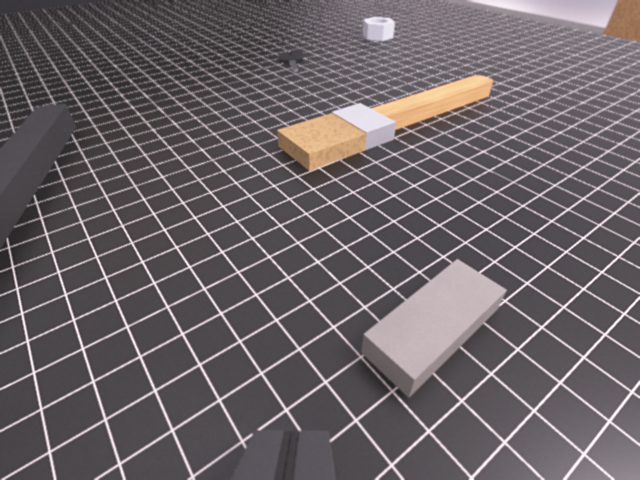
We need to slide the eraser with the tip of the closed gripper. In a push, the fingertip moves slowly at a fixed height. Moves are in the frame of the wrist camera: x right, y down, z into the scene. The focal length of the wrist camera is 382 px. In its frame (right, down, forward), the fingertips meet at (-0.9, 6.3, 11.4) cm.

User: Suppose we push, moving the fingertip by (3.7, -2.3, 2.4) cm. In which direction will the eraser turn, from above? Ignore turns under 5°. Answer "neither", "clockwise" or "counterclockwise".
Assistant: neither
